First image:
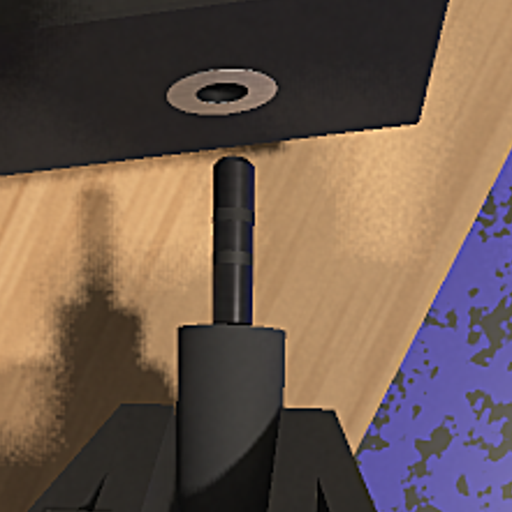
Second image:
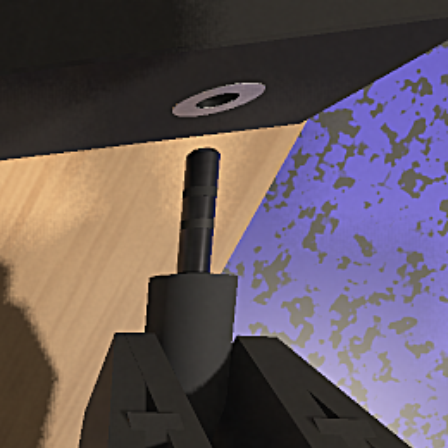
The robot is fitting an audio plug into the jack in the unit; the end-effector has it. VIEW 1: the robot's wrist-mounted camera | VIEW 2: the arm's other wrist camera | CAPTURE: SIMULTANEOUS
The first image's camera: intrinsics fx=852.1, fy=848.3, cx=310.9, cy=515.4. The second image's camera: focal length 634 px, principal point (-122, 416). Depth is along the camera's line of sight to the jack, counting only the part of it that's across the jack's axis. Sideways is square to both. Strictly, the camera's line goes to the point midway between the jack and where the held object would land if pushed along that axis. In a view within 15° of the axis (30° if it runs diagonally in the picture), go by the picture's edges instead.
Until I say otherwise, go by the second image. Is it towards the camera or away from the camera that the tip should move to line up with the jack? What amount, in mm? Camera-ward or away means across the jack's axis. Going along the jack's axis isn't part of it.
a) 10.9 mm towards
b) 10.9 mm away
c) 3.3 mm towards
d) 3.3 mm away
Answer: c

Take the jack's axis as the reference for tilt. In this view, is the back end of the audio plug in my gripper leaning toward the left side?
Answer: Yes

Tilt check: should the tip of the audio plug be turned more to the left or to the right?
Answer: left
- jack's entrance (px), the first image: (222, 92)
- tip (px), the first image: (234, 160)
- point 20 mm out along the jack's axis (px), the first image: (251, 347)
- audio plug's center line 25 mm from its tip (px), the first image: (229, 457)
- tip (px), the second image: (203, 150)
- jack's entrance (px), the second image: (217, 100)
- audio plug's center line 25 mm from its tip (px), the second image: (184, 372)
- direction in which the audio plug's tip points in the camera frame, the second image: [0.03, -0.99, -0.12]
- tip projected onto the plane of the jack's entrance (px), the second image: (201, 113)
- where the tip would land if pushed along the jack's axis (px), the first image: (228, 109)

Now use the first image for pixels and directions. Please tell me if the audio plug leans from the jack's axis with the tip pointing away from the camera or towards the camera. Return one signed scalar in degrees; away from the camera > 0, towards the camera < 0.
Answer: -2
